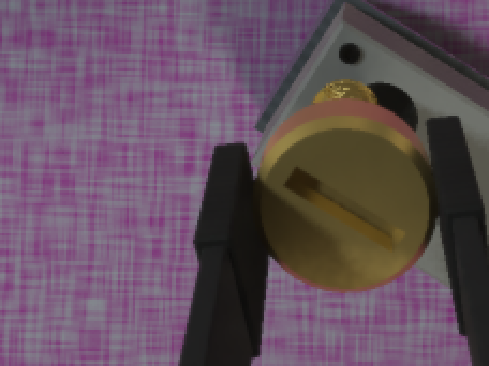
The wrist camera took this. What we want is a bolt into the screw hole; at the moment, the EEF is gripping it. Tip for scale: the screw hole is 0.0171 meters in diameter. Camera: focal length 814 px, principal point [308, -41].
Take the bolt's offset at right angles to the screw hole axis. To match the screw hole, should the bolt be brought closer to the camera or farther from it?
Farther
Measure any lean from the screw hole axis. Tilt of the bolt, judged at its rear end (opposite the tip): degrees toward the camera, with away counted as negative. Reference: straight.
-2°
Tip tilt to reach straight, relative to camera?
2° away from the camera.
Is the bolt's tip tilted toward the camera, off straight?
Yes.
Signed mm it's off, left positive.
7.8 mm
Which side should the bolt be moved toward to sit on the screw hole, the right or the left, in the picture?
right
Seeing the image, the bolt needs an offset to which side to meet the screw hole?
The right
